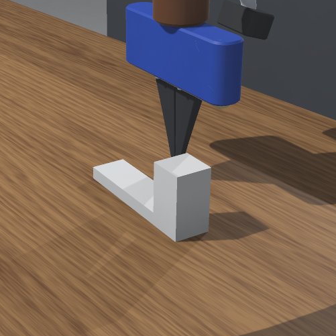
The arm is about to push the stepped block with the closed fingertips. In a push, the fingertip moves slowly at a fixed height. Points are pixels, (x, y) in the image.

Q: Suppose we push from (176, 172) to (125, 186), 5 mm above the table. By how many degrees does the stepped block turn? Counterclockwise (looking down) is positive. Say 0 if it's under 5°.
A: 18

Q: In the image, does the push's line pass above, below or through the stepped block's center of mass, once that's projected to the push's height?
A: Above it

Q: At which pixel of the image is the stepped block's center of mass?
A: (163, 194)

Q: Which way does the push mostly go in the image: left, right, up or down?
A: left
